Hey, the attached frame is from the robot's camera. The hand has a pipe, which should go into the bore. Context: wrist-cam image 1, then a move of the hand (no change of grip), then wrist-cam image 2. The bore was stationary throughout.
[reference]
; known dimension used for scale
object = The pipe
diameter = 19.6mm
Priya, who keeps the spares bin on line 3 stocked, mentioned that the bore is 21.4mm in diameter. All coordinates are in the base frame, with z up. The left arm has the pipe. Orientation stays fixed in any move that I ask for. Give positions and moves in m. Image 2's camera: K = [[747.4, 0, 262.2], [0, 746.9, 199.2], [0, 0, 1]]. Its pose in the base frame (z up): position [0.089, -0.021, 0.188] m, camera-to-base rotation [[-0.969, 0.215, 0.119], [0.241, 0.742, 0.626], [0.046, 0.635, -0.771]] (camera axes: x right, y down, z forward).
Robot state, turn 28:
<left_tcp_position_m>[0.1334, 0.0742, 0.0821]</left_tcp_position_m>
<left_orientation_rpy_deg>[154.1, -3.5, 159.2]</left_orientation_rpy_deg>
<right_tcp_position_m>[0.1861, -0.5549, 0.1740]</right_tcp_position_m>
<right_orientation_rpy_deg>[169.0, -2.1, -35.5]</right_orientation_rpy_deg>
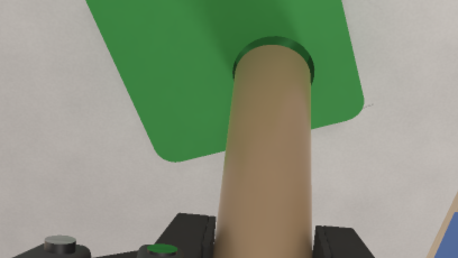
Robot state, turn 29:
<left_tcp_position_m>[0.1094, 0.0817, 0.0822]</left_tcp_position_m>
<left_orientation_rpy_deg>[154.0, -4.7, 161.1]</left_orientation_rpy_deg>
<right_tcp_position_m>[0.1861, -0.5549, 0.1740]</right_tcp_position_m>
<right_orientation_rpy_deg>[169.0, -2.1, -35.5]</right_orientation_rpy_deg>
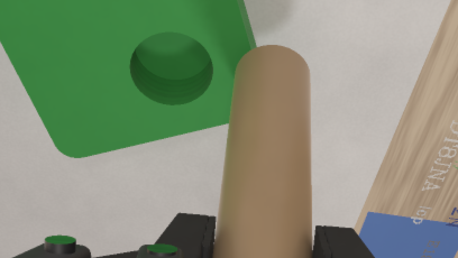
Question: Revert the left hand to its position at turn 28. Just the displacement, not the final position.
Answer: [0.0240, -0.0075, -0.0001]
